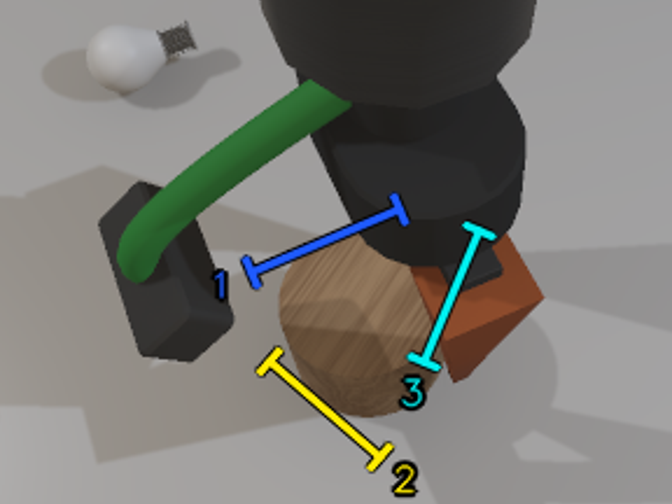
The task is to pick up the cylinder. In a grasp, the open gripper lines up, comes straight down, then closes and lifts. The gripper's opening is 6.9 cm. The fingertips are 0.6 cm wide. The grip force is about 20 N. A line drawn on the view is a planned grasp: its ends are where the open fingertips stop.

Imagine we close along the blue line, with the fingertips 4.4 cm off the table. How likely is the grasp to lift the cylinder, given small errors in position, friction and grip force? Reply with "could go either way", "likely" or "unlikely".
unlikely
